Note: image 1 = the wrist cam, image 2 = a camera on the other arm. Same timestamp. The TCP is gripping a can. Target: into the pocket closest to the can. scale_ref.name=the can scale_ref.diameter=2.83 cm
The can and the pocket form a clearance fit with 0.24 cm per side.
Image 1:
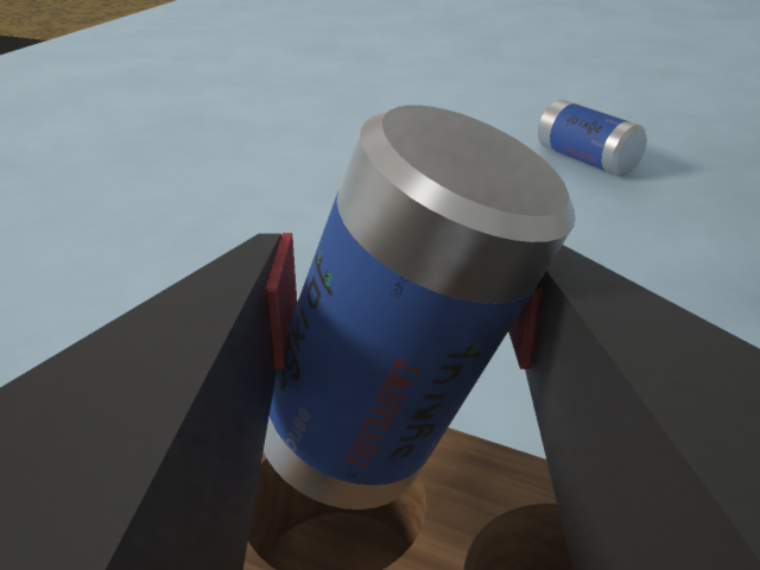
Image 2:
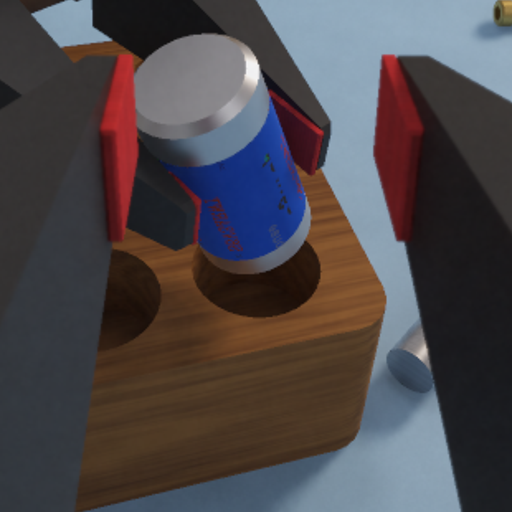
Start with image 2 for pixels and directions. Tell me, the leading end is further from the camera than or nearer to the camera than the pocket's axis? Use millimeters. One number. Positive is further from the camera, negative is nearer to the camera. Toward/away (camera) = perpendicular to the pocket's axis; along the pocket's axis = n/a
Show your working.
Image 2: leading end at (255,228), pocket at (256,266)
Image 1: leading end at (337,440), pocket at (334,498)
Let g be the gap along the axis, d the offset away from image 2's camera, and s the offset to the right in image 2
s ≈ -0.8 mm
In image 2 it looks 9.3 mm out along the axis: 0.67 g + 0.74 d = 9.3
In image 1 it looks 9.2 mm out along the axis: 0.63 g - 0.49 d + 0.6 s = 9.2
Solving: g = 14.8 mm, d = -0.8 mm
So: -0.8
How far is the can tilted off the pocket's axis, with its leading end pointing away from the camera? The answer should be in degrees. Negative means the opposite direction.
12
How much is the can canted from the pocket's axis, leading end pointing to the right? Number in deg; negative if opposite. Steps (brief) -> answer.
Leading end at (255,228)
50 mm back along its center line: (196,95)
If it were straight, that would be at (268,60)
The difference has a component of 68.2 px to the left
At about 4.81 px/mm, that's 68.2 / 4.81 = 14.2 mm
Its back end leans asin(14.2 / 50) = 16° that way, so its leading end points to the right
So: 16
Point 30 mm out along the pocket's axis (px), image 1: (327,370)
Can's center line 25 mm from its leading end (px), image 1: (389,334)
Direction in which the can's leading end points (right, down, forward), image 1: [-0.34, 0.75, 0.57]
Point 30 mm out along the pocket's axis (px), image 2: (262,179)
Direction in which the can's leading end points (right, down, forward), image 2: [0.27, 0.63, 0.73]
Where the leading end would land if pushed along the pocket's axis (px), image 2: (253,268)
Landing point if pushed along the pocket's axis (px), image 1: (340,498)
